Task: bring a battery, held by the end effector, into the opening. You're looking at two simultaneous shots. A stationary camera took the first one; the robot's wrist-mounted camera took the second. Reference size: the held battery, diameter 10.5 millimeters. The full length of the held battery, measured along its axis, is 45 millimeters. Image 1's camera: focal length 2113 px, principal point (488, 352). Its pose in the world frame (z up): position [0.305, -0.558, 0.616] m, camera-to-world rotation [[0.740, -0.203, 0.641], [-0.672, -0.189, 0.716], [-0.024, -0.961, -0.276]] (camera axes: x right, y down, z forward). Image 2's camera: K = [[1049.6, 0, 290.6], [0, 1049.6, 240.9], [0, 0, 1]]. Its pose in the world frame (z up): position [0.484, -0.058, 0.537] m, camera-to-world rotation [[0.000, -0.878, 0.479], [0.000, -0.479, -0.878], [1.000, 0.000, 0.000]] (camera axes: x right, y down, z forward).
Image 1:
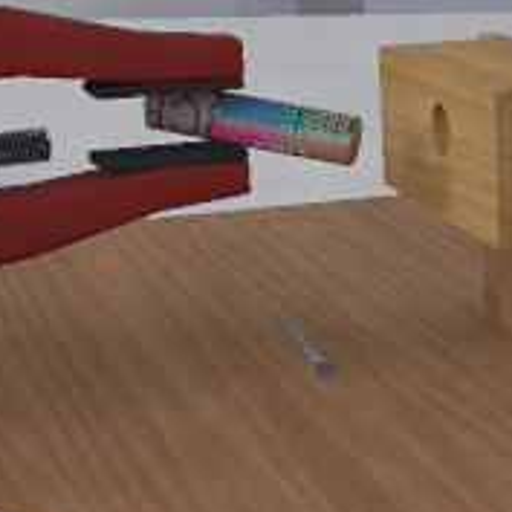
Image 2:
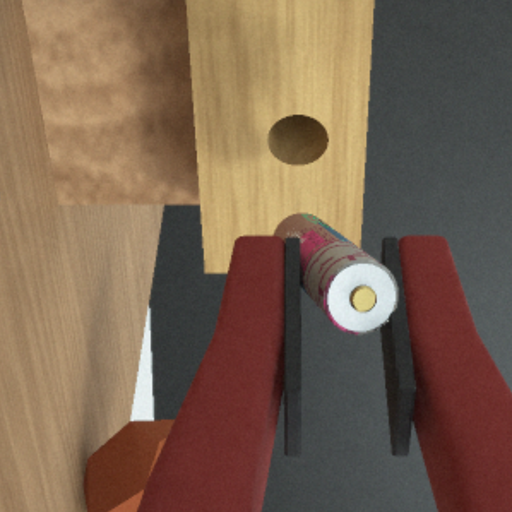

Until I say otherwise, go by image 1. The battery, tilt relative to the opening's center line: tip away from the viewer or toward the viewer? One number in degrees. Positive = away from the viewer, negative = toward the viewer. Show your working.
If it were straight, the battery would be seen about 73° from end-on
It's seen about 101° from end-on
Its back end leans 101 - 73 = 28° away from the viewer, so its tip points toward the viewer
Answer: -28

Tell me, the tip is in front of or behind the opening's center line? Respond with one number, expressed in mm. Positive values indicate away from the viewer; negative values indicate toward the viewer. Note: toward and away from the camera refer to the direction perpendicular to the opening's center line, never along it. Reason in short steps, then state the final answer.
Image 1: tip at (356, 141), opening at (440, 129)
Image 2: tip at (301, 242), opening at (297, 140)
Let g be the gap along the axis, d the offset away from image 1's camera, and s the offset downward in image 1
s ≈ 0.9 mm
In image 1 it looks 17.4 mm out along the axis: 0.95 g + 0.32 d = 17.4
In image 2 it looks 17.8 mm out along the axis: 0.56 g - 0.81 d + 0.14 s = 17.8
Solving: g = 20.8 mm, d = -7.4 mm
Answer: -7.4

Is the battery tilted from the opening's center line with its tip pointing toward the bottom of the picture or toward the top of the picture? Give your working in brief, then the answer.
Tip at (356, 141)
30 mm back along its center line: (216, 115)
If it were straight, that would be at (214, 154)
The difference has a component of 39.2 px toward the top of the picture
At about 4.93 px/mm, that's 39.2 / 4.93 = 8.0 mm
Its back end leans asin(8.0 / 30) = 15° that way, so its tip points toward the bottom of the picture
Answer: down
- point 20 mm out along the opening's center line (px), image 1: (350, 137)
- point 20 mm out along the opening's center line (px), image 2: (298, 206)
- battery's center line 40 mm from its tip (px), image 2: (354, 291)
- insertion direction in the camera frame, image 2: [0.00, -0.64, 0.77]
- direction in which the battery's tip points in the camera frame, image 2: [-0.18, -0.17, 0.97]
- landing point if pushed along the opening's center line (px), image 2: (300, 172)
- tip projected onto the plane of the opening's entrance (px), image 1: (452, 133)
